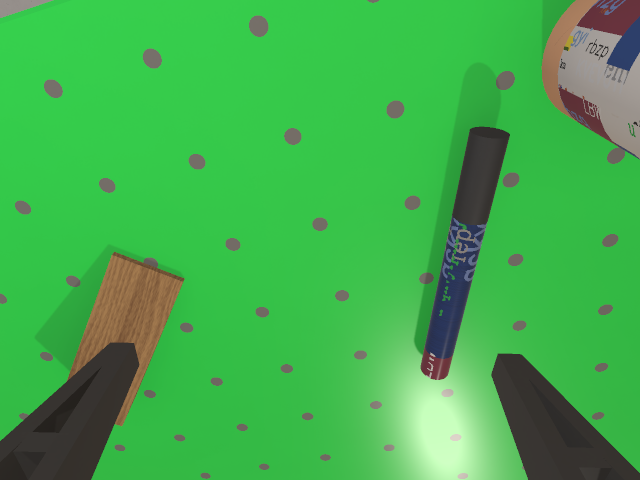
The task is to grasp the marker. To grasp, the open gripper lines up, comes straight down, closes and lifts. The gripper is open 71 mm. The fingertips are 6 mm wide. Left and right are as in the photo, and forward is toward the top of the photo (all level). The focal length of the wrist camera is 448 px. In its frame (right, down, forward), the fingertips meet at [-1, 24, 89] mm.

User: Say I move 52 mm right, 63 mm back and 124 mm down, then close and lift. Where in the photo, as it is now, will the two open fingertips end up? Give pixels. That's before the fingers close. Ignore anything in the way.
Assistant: [353, 265] and [493, 269]

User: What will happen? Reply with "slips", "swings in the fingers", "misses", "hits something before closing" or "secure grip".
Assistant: secure grip
